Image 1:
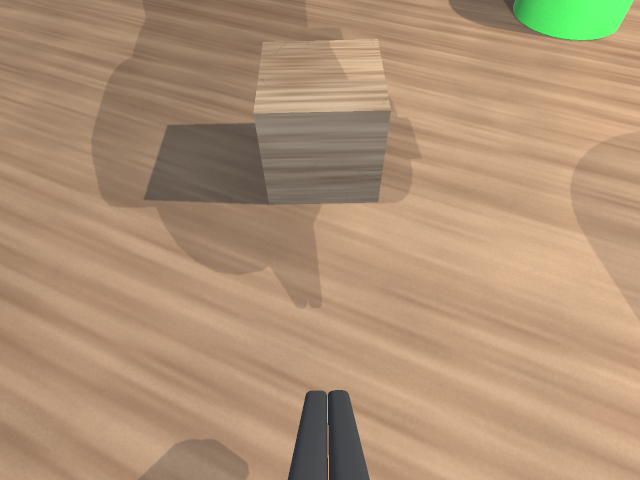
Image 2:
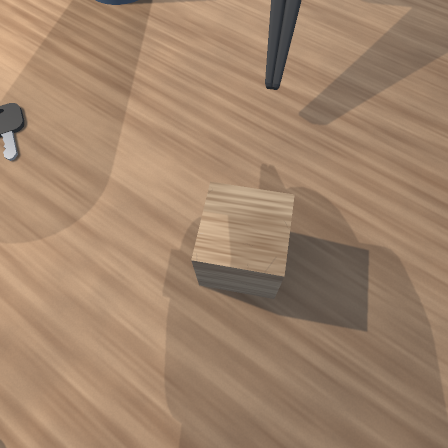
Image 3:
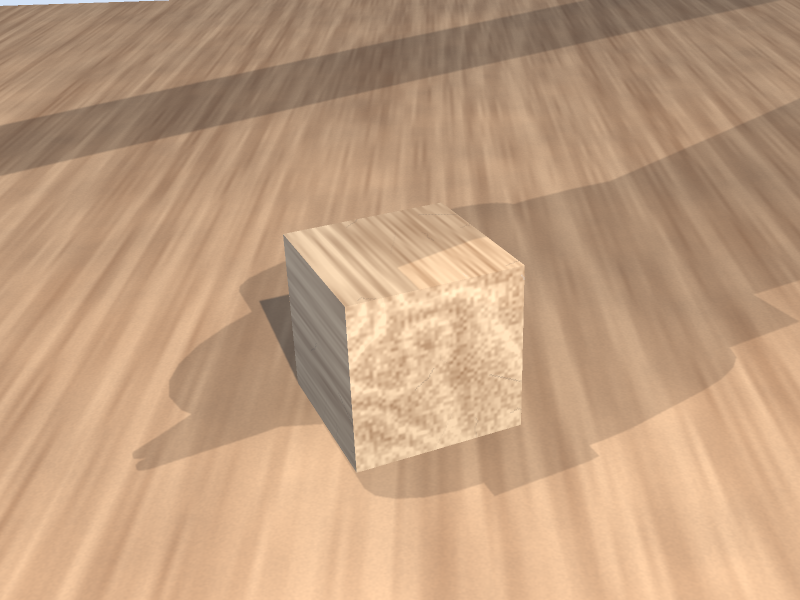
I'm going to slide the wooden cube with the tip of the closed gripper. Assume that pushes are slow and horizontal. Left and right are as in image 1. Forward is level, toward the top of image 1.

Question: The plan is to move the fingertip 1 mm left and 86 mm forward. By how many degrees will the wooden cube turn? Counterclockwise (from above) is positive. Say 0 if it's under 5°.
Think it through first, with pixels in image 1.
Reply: The push goes from [327, 412] to [322, 137].
In image 1, it goes mostly up.
The center of mass is at [322, 124]. Projected to the push's height, it's at [321, 112].
The push's line passes through the center of mass.
Pushing up, through the center of mass, slides it with almost no turn.
Answer: 0
